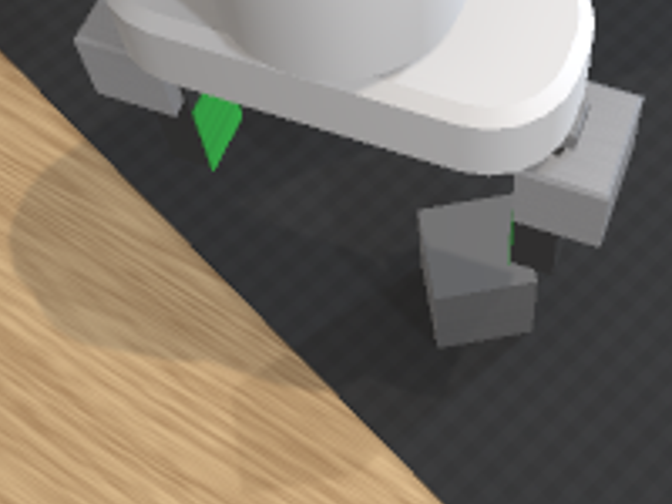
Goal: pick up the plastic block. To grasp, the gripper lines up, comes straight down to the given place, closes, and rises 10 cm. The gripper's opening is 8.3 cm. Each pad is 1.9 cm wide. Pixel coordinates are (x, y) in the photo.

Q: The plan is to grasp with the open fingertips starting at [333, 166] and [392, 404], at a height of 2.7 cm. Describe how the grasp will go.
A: The fingers miss it, and close on air.
